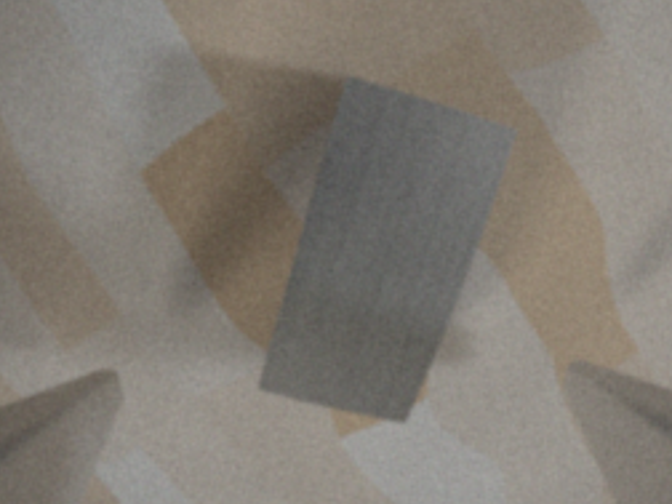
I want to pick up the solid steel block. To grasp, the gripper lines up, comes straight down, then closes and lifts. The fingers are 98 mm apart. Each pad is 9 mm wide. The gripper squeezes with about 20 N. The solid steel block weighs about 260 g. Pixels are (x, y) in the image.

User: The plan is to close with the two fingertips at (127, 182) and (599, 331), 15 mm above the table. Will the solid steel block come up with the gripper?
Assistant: Yes
